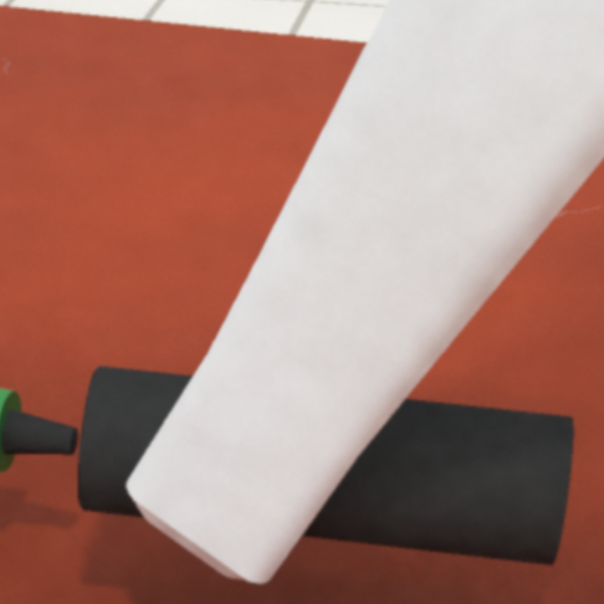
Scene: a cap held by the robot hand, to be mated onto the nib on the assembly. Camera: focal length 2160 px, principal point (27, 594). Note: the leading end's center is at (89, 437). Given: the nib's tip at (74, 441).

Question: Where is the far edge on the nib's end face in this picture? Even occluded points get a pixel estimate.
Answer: (77, 441)
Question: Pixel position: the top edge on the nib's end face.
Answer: (76, 427)
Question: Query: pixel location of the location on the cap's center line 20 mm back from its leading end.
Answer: (293, 460)
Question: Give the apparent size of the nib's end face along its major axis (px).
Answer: 28
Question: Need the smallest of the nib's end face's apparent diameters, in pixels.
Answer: 7
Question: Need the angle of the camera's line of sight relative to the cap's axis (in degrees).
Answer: 83
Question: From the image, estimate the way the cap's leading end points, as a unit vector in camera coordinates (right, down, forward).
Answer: [-0.98, -0.12, 0.14]
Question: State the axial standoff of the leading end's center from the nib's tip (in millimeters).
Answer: 4
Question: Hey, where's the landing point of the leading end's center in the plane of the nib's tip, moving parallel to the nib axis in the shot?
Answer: (53, 432)
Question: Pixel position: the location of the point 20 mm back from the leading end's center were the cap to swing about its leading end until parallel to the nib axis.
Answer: (290, 467)
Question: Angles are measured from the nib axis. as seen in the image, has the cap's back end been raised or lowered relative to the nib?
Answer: it's been raised.
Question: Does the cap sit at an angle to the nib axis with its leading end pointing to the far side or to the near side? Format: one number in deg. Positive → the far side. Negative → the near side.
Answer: -8
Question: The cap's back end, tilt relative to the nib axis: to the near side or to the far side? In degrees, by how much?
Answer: 8° to the far side
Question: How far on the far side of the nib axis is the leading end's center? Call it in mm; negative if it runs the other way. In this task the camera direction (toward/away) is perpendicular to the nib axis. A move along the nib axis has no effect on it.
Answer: -8
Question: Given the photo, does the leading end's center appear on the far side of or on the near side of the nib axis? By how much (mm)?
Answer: 8 mm to the near side
